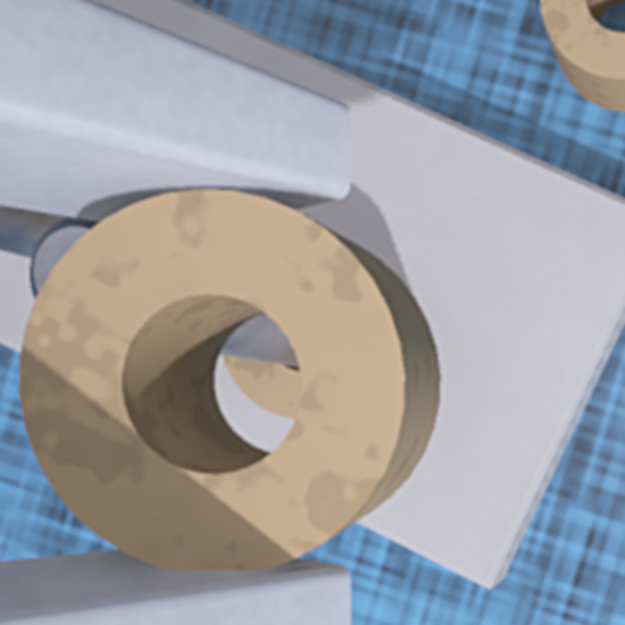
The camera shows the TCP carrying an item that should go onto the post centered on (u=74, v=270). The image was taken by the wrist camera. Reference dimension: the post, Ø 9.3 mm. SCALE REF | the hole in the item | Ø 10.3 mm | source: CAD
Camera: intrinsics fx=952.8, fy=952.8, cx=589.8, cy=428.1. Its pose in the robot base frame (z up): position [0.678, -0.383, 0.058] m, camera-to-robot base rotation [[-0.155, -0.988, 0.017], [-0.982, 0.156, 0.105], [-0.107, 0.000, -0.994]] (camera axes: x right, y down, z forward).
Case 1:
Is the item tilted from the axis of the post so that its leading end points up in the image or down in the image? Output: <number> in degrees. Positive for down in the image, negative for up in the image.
-2
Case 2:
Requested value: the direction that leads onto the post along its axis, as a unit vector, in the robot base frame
[0.00, 0.00, -1.00]
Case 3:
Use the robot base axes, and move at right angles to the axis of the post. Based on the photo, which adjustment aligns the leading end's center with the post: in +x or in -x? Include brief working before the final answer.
Move down in the image ≈ -5.0 mm, along [-0.94, 0.35, 0.00]
Move away from the camera ≈ 19.6 mm, along [0.35, 0.94, 0.00]
x: -5.0 × -0.94 + 19.6 × 0.35 = 11.6 mm
Final answer: +x
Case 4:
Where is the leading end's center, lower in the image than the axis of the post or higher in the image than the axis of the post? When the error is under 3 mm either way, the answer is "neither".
Lower
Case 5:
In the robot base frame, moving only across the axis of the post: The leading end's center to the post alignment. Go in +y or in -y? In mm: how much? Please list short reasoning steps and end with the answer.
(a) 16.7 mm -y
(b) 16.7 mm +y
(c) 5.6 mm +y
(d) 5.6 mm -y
Move down in the image ≈ -5.0 mm, along [-0.94, 0.35, 0.00]
Move away from the camera ≈ 19.6 mm, along [0.35, 0.94, 0.00]
y: -5.0 × 0.35 + 19.6 × 0.94 = 16.7 mm
Final answer: b
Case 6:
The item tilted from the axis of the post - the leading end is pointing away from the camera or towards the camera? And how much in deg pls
7° away
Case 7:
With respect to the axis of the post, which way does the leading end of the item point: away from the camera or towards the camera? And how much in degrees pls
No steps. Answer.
7° away
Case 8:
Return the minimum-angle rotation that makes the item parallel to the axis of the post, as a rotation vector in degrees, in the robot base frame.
[-5, 4, 0]
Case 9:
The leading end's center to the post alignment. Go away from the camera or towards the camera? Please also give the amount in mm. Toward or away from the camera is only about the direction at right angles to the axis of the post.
19.6 mm away
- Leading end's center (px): (287, 382)
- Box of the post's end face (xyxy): [33, 226, 115, 314]
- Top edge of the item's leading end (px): (315, 229)
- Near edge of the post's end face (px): (114, 278)
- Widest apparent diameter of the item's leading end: 312 px
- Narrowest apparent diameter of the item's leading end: 304 px
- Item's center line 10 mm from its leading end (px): (234, 384)
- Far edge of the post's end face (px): (34, 262)
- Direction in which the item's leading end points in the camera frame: [0.00, -0.06, 1.00]
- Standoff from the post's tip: 2.9 mm
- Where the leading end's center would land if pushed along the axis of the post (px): (303, 384)
